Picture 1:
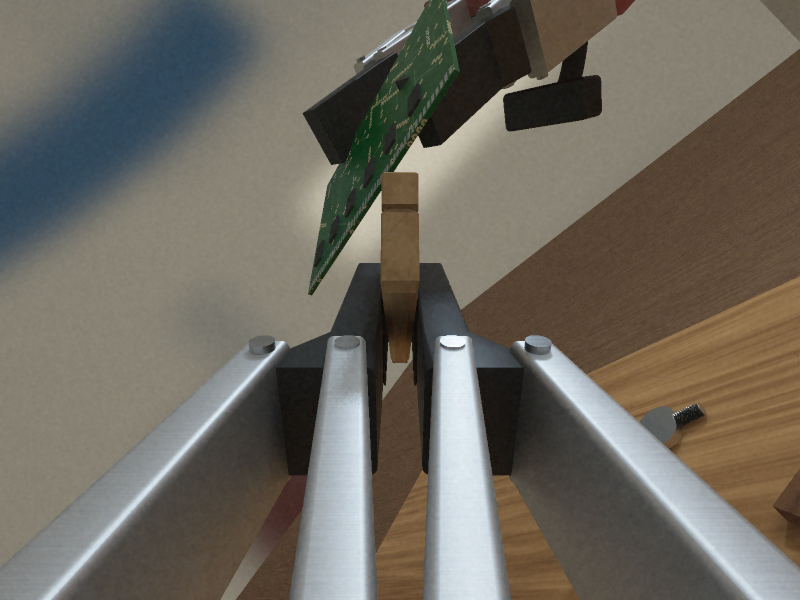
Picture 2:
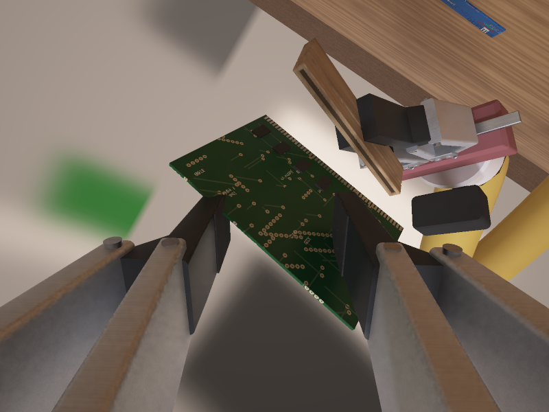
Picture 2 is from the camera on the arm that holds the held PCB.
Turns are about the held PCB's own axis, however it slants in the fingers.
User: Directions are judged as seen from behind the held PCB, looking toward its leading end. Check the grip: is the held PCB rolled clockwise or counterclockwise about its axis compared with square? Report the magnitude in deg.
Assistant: 27 deg clockwise
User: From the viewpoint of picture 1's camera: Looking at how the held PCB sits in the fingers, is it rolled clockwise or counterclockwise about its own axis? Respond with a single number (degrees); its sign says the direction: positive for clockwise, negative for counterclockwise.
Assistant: -27
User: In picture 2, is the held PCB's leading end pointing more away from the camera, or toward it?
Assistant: Away
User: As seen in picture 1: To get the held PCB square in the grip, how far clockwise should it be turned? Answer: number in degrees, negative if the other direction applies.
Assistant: 27
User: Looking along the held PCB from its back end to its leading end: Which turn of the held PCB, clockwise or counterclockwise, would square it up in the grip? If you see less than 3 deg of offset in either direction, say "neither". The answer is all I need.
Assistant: Counterclockwise
